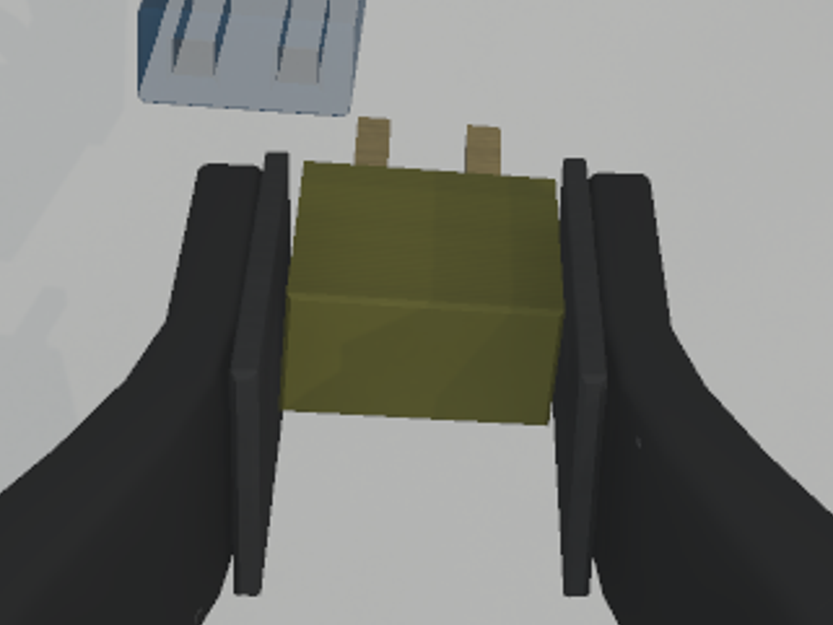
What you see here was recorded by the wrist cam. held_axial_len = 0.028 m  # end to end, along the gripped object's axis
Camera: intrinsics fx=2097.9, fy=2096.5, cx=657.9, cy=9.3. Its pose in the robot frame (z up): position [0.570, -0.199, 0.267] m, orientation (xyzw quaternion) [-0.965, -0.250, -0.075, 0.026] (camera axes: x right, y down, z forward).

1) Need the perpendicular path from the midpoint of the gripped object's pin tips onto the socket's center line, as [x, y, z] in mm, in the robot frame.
[-12.7, -6.9, -1.4]
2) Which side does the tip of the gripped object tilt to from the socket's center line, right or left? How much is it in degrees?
Left, 1°
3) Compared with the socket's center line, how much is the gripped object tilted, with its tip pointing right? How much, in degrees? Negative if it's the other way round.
-1
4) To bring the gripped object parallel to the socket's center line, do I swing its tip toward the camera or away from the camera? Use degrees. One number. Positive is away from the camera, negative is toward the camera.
-1
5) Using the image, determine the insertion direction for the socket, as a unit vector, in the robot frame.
[-0.16, 0.47, -0.87]
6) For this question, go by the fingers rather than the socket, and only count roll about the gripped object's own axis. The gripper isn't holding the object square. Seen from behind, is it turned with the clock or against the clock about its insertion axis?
It's turned with the clock.
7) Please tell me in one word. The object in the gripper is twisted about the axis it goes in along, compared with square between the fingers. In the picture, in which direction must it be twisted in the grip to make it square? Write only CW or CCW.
CCW
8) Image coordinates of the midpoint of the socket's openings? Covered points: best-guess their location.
(244, 65)
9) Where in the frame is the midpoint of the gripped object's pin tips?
(428, 135)
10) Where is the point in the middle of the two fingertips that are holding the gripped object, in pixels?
(424, 256)
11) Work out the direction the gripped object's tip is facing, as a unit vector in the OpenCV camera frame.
[-0.08, -0.46, 0.88]
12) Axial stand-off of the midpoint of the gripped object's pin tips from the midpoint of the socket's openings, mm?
10 mm
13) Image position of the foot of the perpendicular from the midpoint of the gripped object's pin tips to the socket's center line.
(228, 134)
